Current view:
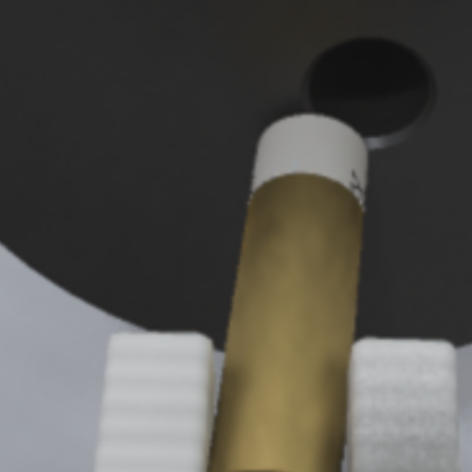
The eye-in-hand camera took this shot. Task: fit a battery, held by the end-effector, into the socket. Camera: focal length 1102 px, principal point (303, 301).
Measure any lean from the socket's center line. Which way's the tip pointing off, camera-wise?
Toward the camera.
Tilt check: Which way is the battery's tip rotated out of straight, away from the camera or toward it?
The tip is rotated 6.5° toward the camera.
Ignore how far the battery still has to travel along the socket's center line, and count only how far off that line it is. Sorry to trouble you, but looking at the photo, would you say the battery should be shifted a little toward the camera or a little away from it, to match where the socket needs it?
toward
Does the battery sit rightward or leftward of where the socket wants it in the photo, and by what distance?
Leftward, 6.8 mm
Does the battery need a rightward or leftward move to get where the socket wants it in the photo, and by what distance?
Rightward, 6.8 mm
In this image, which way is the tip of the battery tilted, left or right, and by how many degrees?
Right, 2.7 degrees
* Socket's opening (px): (368, 95)
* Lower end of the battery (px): (312, 153)
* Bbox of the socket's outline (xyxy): [308, 43, 429, 142]
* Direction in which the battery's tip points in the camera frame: [0.09, -0.80, 0.59]
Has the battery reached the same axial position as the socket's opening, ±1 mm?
Yes
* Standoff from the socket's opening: 0.0009 m
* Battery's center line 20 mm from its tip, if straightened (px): (306, 261)
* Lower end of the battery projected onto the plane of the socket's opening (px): (313, 148)
